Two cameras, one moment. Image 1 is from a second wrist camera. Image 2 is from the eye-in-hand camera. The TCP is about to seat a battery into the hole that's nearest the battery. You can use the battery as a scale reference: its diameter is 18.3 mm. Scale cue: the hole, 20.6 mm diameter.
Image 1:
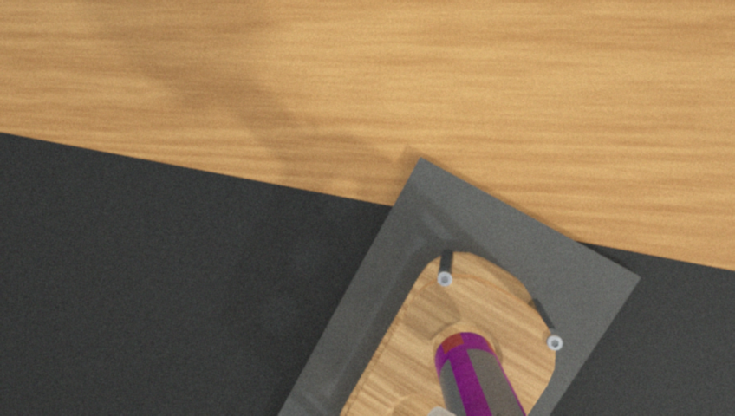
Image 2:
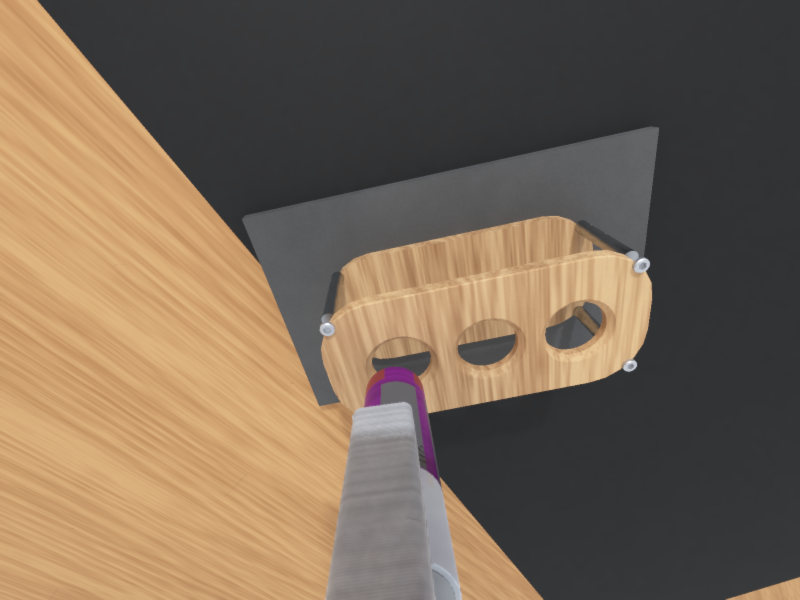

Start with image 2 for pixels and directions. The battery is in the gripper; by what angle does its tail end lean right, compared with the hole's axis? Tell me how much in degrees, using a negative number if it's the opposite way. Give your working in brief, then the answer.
Tip at (394, 392)
10 mm back along its center line: (395, 409)
If it were straight, that would be at (396, 416)
The difference has a component of 0.4 px left
At about 3.43 px/mm, that's 0.4 / 3.43 = 0.1 mm
Its tail end leans asin(0.1 / 10) = 1° that way, so its tip points right
So: -1

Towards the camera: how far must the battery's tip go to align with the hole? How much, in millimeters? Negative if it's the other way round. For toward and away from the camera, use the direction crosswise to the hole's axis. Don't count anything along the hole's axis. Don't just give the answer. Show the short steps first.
Image 2: tip at (394, 392), hole at (402, 367)
Image 1: tip at (464, 358), hole at (463, 357)
Let g be the gap along the axis, d the offset away from image 2's camera, and s the offset to the right in image 2
s ≈ -3.1 mm
In image 2 it looks 7.7 mm out along the axis: 0.62 g + 0.78 d + 0.01 s = 7.7
In image 1 it looks 0.4 mm out along the axis: 0.4 g - 0.57 d + 0.72 s = 0.4
Solving: g = 9.7 mm, d = 2.2 mm
So: 2.2

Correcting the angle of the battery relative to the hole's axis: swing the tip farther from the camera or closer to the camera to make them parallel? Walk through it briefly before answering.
If it were straight, the battery would be seen about 42° from end-on
It's seen about 29° from end-on
Its tail end leans 42 - 29 = 13° closer to the camera, so its tip points farther from the camera
So: Closer
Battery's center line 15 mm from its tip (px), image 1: (475, 389)
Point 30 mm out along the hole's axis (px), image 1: (465, 406)
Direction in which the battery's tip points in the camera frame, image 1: [-0.01, -0.20, 0.98]
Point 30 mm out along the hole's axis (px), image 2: (409, 438)
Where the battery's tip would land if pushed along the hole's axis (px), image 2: (393, 373)
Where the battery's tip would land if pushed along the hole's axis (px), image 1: (464, 346)

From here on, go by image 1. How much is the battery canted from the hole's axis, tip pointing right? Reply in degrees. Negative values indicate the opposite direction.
-11

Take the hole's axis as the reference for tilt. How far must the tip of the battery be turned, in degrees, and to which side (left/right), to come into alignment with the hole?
11 degrees, right
